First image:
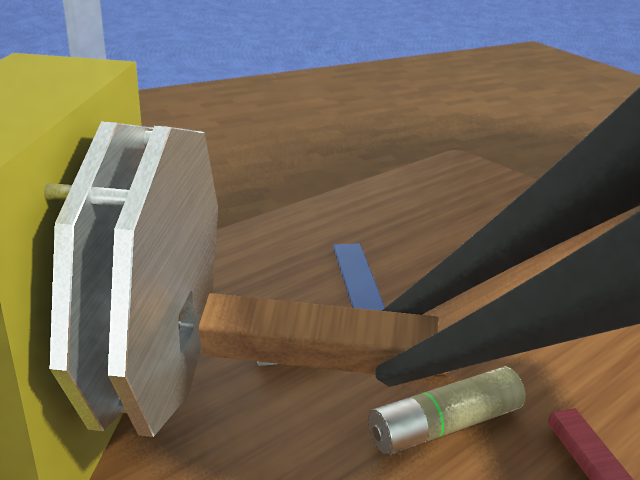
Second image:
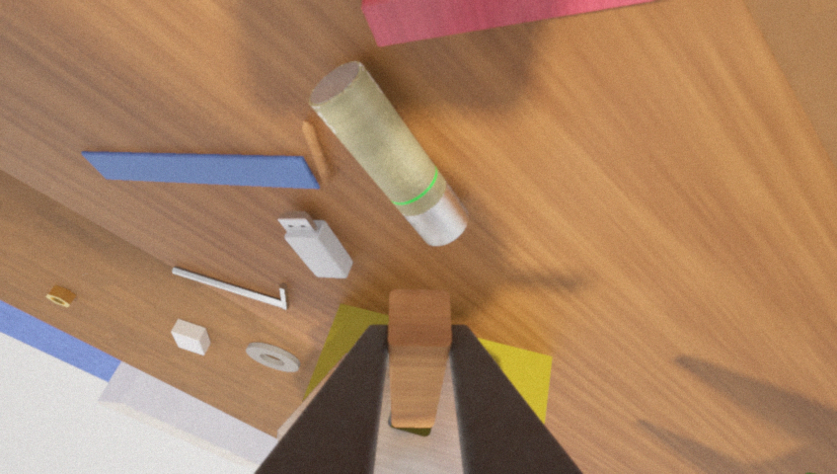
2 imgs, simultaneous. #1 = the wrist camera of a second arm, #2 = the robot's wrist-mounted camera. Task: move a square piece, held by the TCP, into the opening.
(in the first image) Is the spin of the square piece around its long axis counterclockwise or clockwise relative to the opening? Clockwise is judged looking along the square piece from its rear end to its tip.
counterclockwise

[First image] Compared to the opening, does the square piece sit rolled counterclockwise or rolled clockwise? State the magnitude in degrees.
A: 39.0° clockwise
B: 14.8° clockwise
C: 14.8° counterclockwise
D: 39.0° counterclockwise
C

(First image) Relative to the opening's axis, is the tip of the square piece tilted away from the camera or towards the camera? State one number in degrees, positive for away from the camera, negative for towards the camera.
0.3

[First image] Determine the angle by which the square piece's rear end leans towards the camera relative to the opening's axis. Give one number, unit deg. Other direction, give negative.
0.3

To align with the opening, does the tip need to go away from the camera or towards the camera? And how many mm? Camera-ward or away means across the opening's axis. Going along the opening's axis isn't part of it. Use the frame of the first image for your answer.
0.0 mm

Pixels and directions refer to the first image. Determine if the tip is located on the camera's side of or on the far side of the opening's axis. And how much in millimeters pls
0.0 mm
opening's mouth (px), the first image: (186, 322)
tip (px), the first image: (206, 324)
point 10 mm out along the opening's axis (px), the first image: (213, 325)
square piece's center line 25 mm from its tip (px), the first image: (274, 331)
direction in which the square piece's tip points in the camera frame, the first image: [-0.99, -0.09, 0.09]
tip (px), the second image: (413, 405)
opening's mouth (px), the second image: (413, 410)
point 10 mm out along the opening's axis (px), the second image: (413, 403)
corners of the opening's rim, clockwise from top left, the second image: (398, 383), (439, 394), (429, 438), (386, 426)
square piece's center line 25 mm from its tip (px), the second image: (414, 385)
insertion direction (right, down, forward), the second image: [-0.02, 0.58, 0.82]
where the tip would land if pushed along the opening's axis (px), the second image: (412, 410)
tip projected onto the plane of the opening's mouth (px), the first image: (186, 322)

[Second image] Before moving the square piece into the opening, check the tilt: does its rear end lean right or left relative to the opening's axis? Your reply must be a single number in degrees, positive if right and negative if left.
0.5
